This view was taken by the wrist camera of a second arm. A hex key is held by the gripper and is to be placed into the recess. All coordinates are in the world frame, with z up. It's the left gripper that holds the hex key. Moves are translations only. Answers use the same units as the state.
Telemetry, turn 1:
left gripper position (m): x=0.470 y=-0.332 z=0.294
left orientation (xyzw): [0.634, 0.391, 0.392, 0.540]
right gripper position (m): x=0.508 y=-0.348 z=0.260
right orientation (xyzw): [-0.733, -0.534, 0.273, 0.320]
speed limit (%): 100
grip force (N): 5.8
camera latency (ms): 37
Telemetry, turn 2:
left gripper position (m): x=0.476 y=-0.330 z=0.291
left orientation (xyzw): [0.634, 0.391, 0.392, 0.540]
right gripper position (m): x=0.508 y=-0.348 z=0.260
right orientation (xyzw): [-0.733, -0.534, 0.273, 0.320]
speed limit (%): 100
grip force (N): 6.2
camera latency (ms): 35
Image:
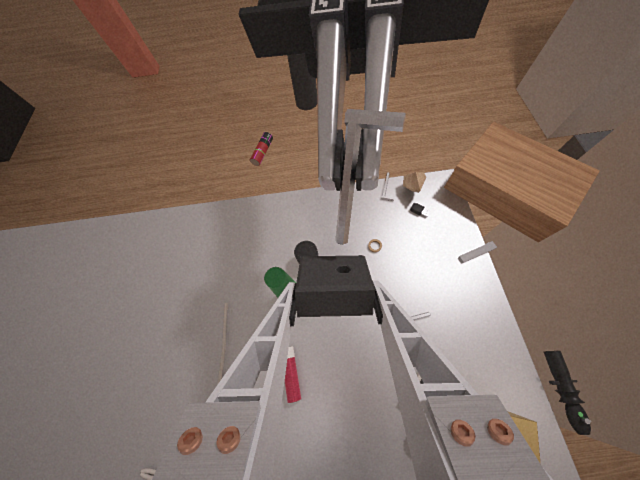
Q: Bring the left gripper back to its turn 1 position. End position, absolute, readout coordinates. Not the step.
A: x=0.470 y=-0.332 z=0.294
